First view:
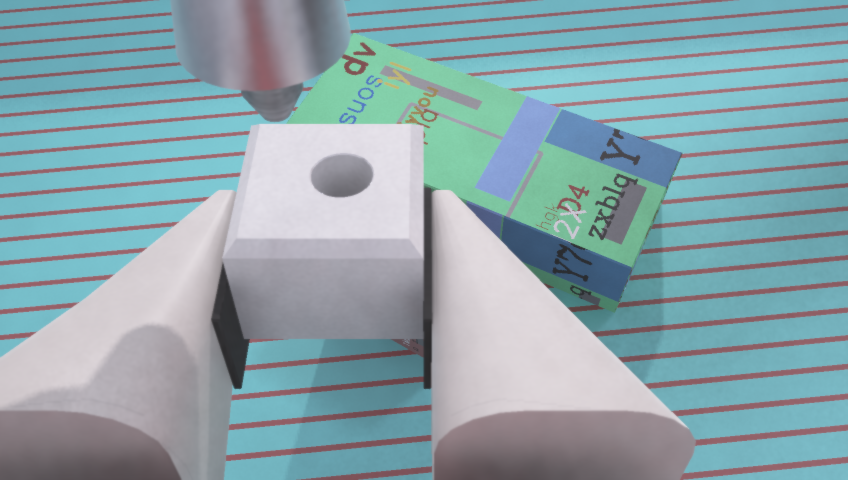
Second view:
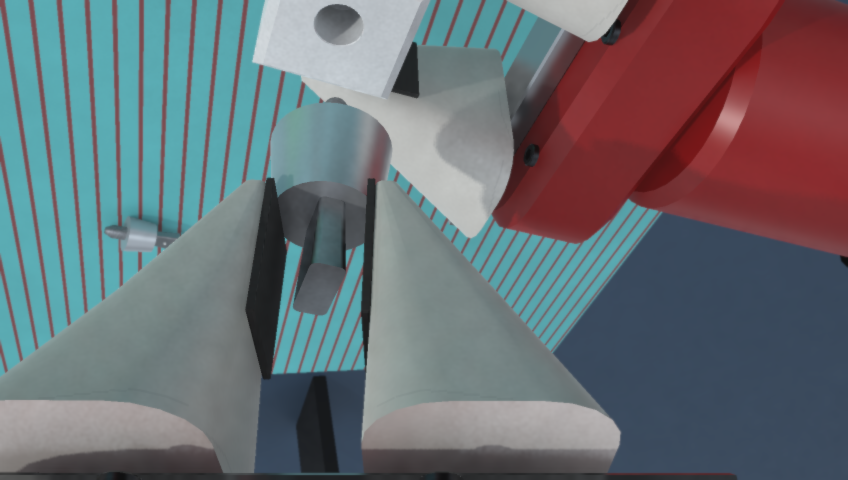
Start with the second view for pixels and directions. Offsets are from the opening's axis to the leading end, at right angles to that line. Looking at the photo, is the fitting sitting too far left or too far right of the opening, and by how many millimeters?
Too far right, 1 mm
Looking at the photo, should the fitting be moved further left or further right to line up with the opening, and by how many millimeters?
Further left, 1 mm
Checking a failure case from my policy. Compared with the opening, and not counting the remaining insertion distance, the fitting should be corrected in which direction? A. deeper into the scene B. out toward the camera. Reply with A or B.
B
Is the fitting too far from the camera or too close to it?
Too far from the camera, by 8 mm.
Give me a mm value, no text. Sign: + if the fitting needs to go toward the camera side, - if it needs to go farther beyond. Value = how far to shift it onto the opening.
8
